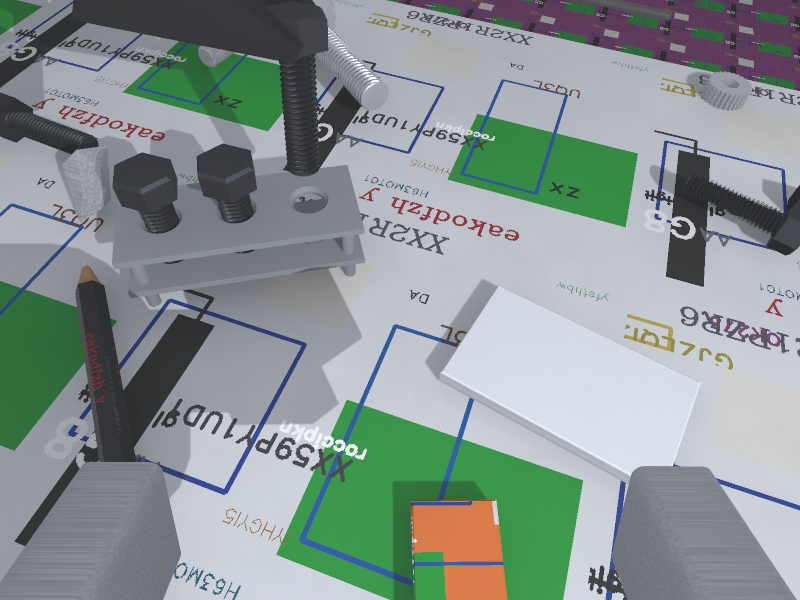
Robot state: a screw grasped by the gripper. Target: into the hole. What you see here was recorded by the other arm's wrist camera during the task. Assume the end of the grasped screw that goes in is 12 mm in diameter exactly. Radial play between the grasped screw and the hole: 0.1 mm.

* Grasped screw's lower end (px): [303, 168]
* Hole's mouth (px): [308, 199]
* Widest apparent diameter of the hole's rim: 32 px
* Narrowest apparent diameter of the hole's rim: 22 px
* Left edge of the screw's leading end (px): [287, 169]
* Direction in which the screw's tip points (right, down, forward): [-0.06, 0.74, 0.67]
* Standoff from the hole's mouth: 0.0150 m
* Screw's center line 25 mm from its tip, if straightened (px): [296, 110]
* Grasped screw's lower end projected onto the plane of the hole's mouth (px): [307, 198]
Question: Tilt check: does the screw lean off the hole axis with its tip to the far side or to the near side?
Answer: Near side
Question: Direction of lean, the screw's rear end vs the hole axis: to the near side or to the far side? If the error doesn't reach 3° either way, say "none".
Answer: Far side
